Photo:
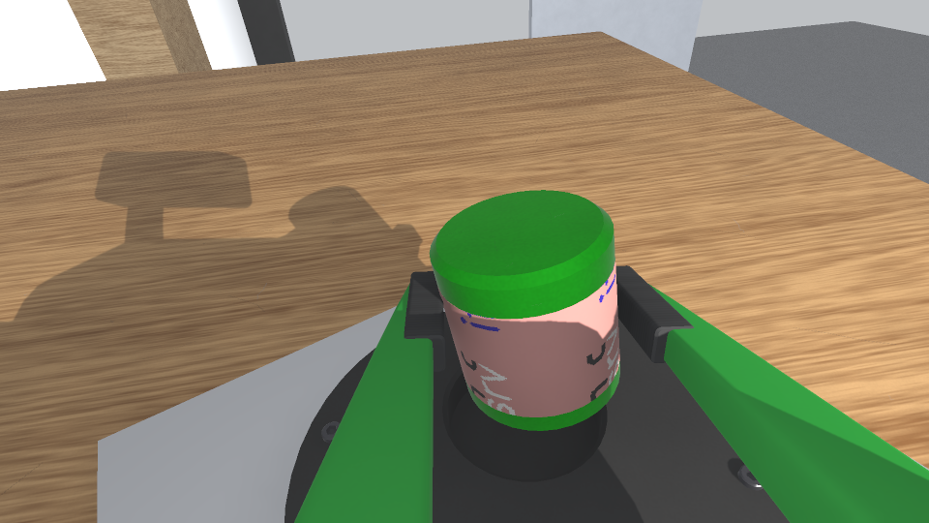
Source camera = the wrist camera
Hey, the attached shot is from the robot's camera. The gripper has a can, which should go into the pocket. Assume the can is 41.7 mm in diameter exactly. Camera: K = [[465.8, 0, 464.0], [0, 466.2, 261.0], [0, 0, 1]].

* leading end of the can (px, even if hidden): x=541, y=371
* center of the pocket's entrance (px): x=523, y=403
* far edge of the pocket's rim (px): x=525, y=346
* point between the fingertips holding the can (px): x=521, y=282
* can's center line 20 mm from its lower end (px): x=532, y=316
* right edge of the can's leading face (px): x=612, y=368
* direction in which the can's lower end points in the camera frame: [0.21, 0.83, 0.52]
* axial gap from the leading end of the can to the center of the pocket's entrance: 12.0 mm
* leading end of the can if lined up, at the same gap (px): x=523, y=375
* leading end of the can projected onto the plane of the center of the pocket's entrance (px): x=540, y=399
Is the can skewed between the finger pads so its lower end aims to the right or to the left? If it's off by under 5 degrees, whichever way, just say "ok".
right
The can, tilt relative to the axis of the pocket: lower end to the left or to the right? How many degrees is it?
9 degrees right
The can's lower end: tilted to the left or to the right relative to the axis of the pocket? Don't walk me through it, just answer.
right
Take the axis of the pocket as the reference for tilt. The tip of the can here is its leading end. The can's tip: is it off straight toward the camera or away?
Toward, by 3°.
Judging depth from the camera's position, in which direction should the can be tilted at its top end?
Toward the camera's position
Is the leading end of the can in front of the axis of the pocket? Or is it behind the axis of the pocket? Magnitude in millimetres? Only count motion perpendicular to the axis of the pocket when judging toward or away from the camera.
1.9 mm behind
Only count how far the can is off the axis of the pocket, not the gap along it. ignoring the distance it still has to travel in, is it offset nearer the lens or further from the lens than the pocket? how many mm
further from the lens, 1.9 mm
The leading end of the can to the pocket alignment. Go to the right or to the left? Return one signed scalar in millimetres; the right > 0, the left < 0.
-4.9
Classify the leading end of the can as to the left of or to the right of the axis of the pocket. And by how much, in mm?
4.9 mm right
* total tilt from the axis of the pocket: 9 degrees
